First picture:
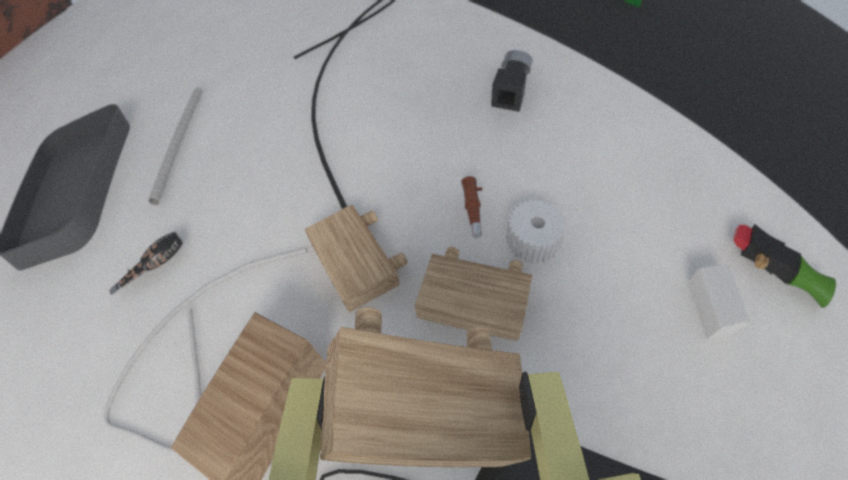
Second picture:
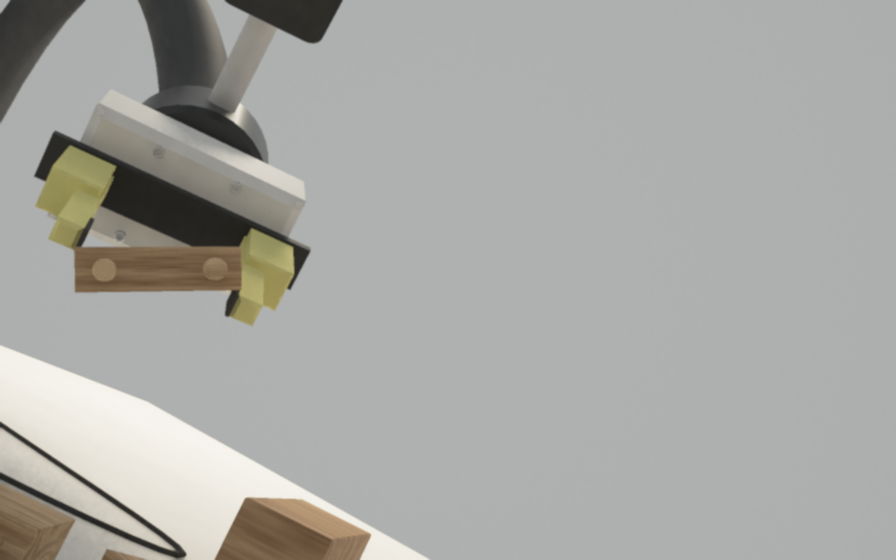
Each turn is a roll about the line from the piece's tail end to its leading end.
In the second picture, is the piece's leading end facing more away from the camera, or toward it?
Toward
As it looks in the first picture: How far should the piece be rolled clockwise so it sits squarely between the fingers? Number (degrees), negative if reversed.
-25
